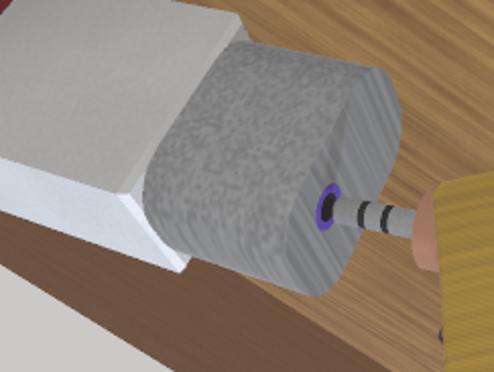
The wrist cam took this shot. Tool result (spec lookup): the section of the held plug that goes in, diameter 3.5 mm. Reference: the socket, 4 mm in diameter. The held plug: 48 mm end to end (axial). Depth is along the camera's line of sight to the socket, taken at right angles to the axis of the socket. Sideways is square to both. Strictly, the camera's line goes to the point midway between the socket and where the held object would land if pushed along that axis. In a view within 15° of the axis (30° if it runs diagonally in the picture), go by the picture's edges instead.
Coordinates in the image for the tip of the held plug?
[337, 209]
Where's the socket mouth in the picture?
[328, 207]
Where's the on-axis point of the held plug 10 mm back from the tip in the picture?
[402, 222]
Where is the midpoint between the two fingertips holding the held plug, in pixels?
[491, 212]
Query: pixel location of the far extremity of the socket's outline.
[334, 208]
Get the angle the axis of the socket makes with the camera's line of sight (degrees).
63
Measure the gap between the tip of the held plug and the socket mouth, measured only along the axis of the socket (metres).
0.0017
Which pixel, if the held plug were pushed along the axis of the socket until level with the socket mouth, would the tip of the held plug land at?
[326, 206]
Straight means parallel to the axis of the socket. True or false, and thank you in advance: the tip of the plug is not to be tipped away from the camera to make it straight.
True
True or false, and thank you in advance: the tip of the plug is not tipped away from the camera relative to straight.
False
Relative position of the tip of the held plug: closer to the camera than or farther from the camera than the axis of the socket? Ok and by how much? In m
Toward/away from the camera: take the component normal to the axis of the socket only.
0.0007 m closer
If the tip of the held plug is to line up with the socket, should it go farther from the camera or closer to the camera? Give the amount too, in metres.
0.0007 m farther
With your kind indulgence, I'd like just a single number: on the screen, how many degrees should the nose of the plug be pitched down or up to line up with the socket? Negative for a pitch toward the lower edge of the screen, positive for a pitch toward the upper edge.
+4°
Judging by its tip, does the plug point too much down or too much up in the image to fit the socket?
down
